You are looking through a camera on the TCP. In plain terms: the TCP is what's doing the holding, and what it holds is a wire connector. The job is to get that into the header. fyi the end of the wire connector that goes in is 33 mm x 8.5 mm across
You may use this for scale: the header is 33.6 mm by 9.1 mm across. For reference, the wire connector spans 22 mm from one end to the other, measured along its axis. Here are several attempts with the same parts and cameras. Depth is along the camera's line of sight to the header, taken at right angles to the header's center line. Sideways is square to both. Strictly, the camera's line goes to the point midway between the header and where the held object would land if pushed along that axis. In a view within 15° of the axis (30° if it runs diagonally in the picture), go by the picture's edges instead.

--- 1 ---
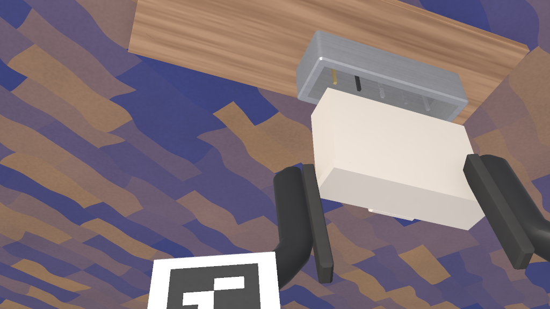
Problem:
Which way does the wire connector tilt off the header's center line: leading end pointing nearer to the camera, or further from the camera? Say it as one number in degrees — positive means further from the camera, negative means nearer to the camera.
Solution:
0
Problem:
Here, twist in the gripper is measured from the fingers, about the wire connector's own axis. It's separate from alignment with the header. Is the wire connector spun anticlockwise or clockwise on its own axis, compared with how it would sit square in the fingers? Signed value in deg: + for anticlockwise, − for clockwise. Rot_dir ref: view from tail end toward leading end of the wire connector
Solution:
-21
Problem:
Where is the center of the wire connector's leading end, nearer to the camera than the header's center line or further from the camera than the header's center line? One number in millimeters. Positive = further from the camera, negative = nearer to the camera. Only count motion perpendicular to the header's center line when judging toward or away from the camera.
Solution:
0.0
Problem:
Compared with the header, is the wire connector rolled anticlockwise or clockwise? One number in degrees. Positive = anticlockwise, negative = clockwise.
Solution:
0
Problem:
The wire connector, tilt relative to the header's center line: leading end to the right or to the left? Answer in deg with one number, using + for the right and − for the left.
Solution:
0
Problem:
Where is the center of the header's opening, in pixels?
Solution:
(383, 101)
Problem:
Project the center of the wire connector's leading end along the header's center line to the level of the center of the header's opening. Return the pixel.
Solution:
(384, 101)
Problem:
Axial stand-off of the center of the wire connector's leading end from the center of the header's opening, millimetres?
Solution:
5.9 mm

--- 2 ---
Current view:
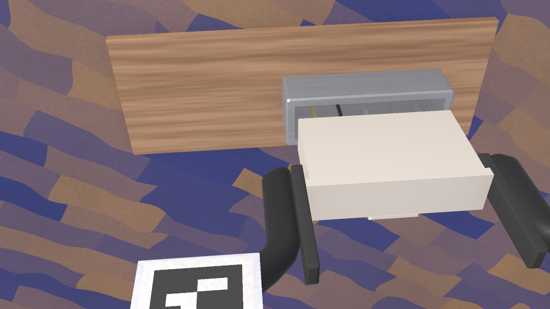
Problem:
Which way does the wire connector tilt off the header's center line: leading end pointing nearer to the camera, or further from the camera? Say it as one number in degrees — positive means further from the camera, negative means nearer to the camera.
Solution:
0
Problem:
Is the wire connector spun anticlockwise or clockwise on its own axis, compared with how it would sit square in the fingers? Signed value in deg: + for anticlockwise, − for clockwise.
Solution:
0
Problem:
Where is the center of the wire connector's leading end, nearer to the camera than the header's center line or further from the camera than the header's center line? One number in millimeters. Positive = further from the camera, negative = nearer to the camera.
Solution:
0.0
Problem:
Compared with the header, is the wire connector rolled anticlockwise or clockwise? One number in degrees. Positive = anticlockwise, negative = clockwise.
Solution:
0
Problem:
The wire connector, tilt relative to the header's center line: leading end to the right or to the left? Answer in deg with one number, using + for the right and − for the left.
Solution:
0
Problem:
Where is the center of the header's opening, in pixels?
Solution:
(368, 119)
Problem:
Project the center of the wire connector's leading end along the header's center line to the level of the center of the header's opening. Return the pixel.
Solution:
(368, 119)
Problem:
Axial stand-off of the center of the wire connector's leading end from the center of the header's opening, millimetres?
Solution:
3.9 mm

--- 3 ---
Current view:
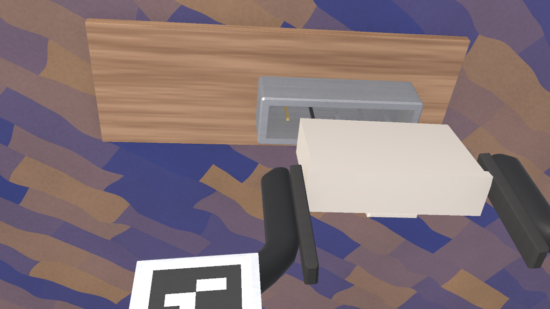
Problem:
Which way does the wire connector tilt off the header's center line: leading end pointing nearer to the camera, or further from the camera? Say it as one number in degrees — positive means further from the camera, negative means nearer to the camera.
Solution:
+7
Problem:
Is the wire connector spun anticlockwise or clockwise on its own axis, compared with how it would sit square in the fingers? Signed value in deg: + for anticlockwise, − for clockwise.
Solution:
-7
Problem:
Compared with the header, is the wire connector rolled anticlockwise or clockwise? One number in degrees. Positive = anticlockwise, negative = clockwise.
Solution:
-1
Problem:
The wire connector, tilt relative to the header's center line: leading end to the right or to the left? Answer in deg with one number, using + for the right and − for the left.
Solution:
-3
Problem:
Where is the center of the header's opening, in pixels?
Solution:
(339, 124)
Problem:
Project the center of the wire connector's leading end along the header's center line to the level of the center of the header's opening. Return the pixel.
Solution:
(365, 122)
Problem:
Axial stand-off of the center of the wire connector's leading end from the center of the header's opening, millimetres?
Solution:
6.0 mm

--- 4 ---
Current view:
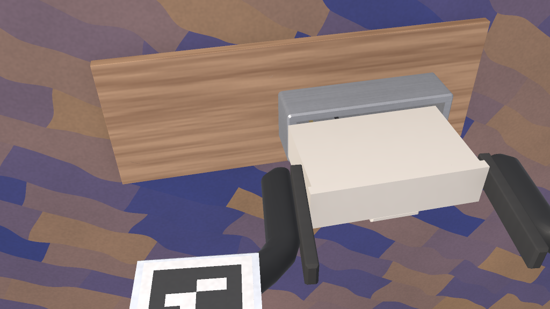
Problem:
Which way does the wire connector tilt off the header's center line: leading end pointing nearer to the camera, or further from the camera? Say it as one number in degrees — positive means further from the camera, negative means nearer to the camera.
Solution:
0
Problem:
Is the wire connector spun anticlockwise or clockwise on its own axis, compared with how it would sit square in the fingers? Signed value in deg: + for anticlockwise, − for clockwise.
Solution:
0
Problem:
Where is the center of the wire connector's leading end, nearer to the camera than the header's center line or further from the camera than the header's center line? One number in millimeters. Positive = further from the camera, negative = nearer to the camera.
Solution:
-1.1
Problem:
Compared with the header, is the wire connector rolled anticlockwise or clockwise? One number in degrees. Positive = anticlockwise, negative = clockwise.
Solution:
0
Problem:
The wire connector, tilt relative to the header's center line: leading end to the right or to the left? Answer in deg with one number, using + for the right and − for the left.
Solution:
0
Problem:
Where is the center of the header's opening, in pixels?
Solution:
(370, 129)
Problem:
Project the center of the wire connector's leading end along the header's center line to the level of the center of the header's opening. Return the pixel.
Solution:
(360, 130)
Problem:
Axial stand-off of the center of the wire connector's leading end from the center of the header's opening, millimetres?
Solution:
0.2 mm
